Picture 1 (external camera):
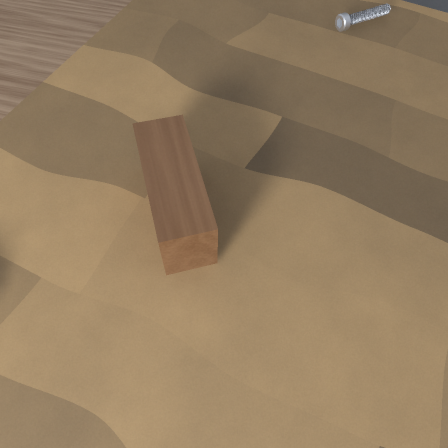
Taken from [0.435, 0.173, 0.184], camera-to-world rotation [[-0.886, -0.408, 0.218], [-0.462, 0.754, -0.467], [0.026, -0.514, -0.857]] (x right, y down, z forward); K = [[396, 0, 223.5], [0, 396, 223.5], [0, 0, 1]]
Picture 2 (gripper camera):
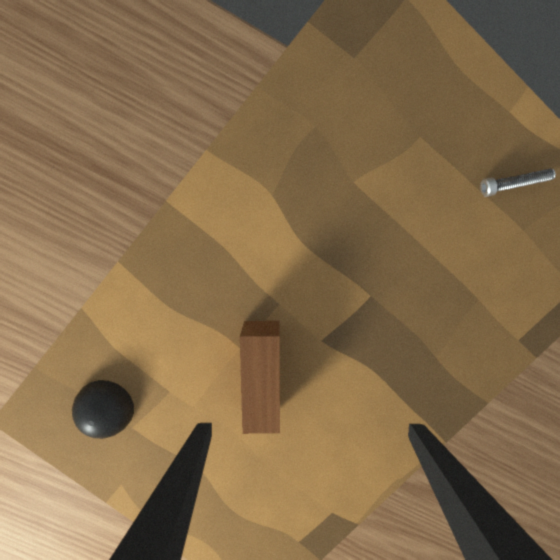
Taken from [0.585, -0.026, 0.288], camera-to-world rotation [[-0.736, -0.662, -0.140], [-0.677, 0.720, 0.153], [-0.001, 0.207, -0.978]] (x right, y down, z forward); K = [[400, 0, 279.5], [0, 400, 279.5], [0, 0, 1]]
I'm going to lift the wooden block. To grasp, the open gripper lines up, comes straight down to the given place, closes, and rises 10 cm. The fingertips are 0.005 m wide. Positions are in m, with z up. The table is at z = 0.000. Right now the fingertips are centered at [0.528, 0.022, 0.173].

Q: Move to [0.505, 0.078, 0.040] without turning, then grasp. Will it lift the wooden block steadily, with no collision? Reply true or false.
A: false

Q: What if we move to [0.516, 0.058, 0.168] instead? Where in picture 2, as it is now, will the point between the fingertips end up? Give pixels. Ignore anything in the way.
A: [262, 510]

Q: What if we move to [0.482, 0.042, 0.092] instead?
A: [336, 420]
